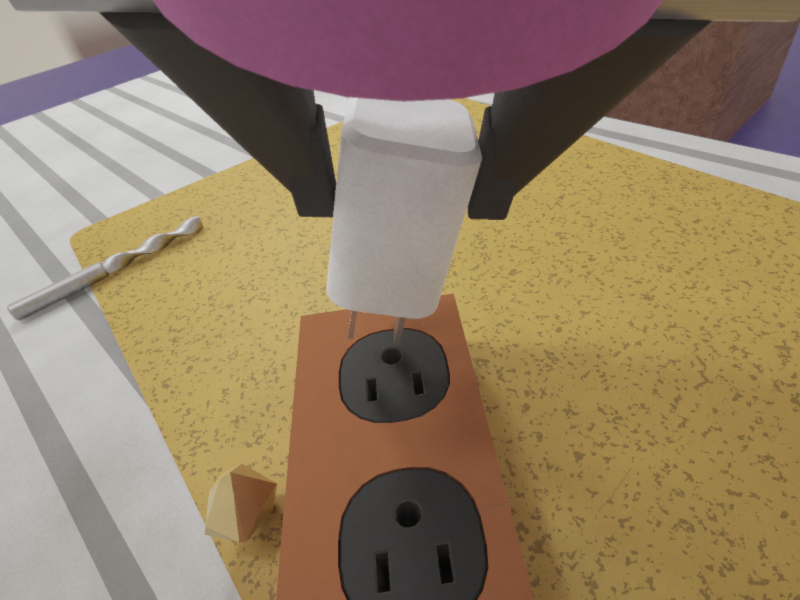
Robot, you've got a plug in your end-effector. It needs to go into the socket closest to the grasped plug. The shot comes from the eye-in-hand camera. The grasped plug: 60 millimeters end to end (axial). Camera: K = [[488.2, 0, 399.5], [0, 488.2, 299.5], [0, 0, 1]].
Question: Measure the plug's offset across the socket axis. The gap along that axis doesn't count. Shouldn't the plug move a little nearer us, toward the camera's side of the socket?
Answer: Yes
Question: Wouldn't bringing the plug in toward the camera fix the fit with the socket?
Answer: Yes
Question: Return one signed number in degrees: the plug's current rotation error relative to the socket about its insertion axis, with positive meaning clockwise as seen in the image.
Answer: 6
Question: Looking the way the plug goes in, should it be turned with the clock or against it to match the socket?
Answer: Against it
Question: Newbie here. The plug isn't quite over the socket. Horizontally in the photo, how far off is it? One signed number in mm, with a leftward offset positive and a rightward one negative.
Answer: +2.3 mm
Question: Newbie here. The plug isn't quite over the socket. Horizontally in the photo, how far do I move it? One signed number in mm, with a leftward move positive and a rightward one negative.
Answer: -2.3 mm
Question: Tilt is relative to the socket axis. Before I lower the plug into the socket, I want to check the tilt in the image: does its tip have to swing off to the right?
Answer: Yes
